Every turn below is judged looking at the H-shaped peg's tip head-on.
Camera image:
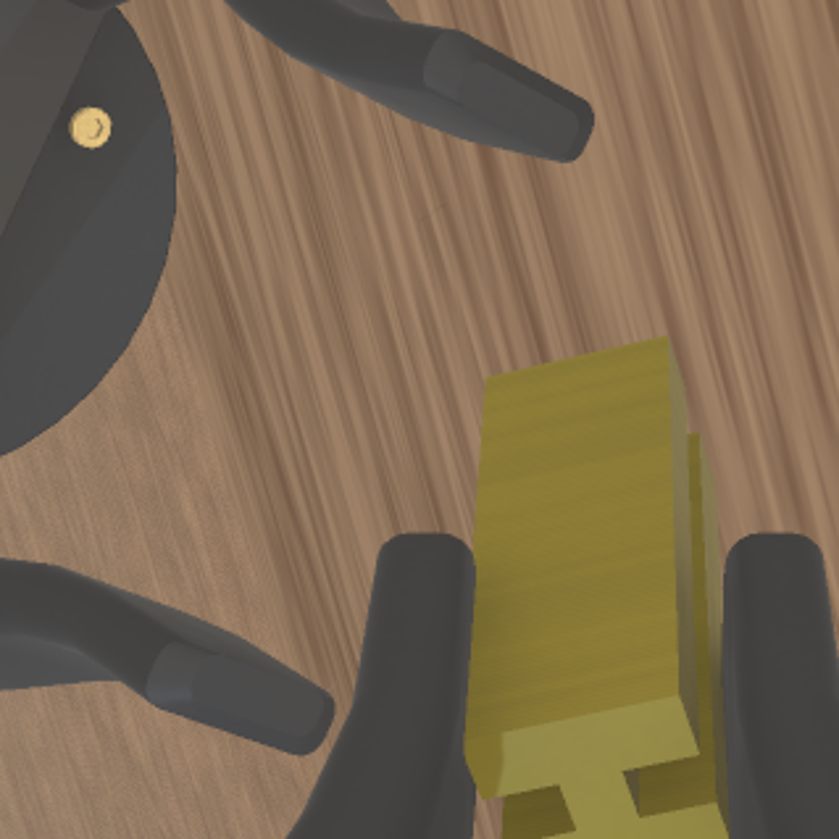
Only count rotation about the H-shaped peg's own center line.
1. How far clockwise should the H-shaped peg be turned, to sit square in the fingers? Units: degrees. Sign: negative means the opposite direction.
-16
